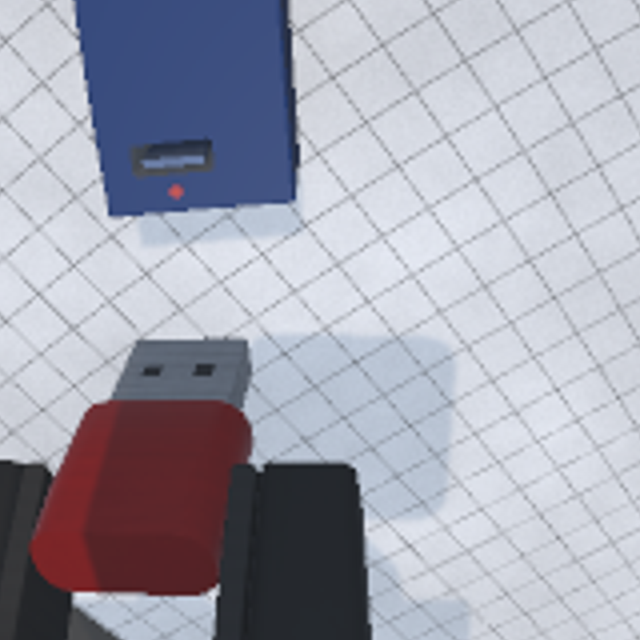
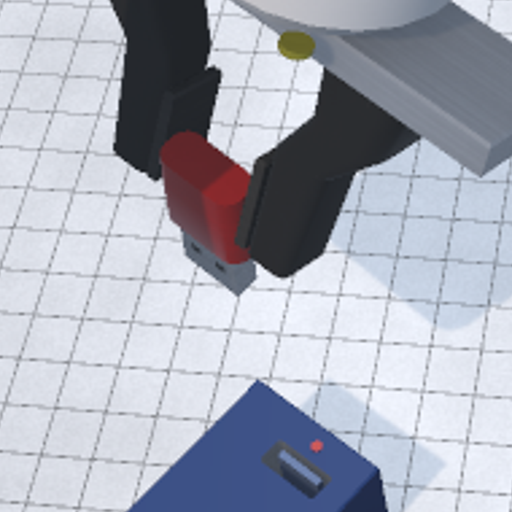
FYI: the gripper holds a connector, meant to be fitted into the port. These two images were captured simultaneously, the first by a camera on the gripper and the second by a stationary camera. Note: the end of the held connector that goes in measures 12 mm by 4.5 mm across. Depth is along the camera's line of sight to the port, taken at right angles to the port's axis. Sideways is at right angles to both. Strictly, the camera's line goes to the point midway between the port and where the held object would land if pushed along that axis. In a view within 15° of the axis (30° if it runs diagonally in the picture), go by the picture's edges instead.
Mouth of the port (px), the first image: (171, 158)
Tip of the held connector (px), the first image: (194, 356)
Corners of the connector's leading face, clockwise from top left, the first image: (135, 339), (247, 336), (253, 373), (143, 374)
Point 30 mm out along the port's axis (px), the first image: (134, 249)
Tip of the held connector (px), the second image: (221, 267)
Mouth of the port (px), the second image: (295, 469)
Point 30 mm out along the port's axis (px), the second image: (273, 379)
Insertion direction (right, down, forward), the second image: [0.03, 0.69, 0.72]
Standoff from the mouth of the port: 51.5 mm
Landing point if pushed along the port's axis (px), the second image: (263, 429)
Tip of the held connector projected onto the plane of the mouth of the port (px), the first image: (238, 166)

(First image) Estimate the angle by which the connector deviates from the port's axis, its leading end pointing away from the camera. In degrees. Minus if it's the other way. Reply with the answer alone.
-3

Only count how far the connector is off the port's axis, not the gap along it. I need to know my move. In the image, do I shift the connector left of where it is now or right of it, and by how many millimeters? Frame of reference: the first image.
Left of it, 10.0 mm

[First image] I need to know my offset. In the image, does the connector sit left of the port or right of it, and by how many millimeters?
Right of it, 10.0 mm

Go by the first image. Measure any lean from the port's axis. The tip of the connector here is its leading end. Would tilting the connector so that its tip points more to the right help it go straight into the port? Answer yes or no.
no

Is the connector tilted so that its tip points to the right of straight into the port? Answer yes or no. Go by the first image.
yes
